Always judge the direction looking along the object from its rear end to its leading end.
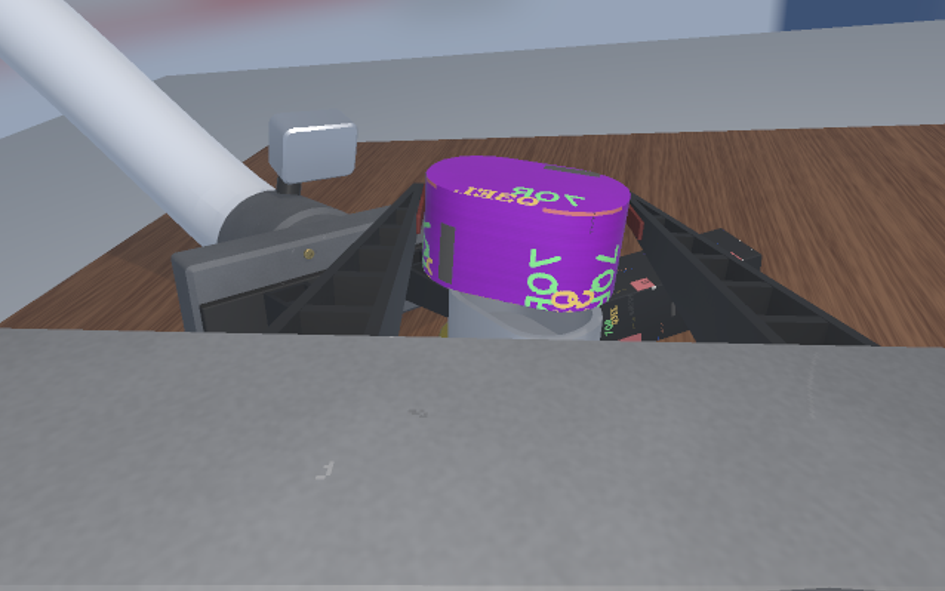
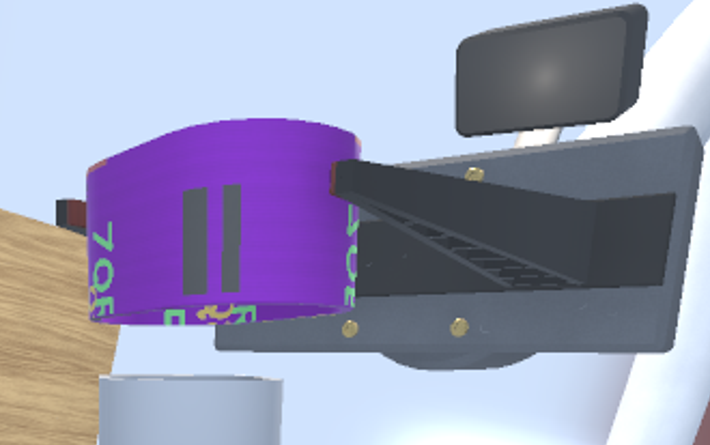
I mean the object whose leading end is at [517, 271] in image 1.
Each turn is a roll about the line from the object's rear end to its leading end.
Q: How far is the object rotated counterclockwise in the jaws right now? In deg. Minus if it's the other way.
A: -18
